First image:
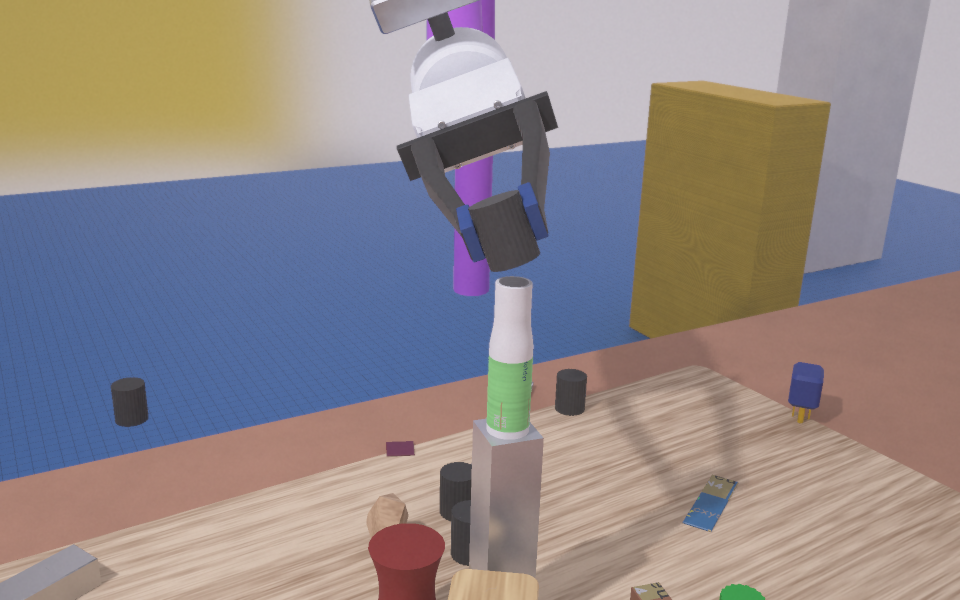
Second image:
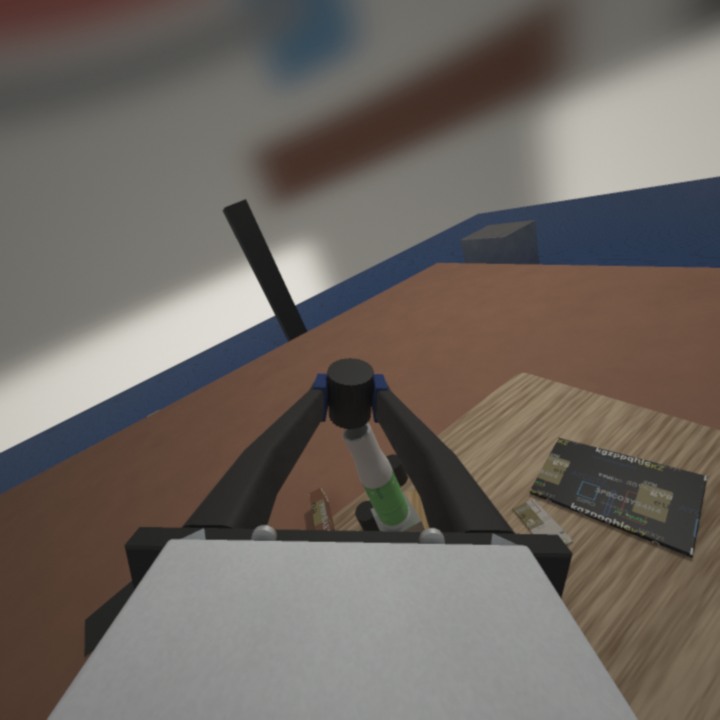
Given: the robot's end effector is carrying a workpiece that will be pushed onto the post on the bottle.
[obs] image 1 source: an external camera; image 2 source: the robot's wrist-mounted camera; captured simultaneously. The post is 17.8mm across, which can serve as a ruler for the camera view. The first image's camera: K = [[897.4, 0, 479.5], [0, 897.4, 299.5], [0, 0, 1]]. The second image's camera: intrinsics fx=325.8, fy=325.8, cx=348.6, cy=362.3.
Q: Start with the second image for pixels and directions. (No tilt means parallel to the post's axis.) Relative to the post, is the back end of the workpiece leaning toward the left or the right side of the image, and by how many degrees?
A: Toward the right side, 18 degrees

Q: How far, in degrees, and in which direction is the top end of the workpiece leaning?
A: 18° to the right

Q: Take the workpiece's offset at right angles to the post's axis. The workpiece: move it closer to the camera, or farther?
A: Closer

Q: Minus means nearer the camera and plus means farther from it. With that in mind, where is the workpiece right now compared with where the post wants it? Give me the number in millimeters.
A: +3 mm

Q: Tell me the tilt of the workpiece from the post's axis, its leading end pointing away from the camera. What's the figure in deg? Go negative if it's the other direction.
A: +12

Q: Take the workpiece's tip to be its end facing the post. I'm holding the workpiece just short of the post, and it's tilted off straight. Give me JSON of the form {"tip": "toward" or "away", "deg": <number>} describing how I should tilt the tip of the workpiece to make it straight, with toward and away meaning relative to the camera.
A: {"tip": "toward", "deg": 12}

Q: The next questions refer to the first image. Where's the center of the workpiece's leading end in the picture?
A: [515, 261]

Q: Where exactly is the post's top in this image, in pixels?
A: [514, 281]

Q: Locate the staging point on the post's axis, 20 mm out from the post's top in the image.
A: [515, 242]

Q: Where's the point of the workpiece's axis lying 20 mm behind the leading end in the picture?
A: [501, 222]

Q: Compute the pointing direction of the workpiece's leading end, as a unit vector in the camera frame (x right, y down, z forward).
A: [0.34, 0.91, 0.24]

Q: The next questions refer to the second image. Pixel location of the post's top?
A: [356, 431]

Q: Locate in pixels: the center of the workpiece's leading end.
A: [349, 414]

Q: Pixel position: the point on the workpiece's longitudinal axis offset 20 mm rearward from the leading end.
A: [350, 387]

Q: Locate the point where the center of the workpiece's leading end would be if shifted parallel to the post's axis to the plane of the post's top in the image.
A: [356, 428]

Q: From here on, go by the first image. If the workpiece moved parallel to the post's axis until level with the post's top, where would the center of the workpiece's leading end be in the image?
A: [514, 283]
